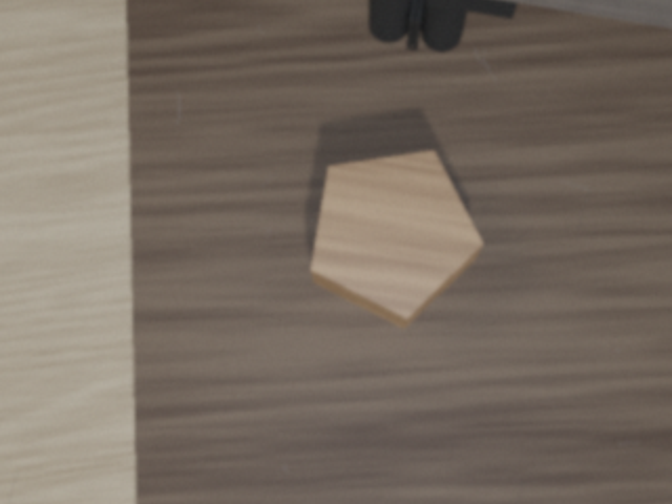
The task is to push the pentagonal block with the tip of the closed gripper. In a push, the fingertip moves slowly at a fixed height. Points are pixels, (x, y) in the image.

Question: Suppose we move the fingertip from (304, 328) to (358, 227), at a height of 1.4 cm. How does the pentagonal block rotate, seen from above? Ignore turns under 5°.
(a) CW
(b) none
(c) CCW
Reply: a
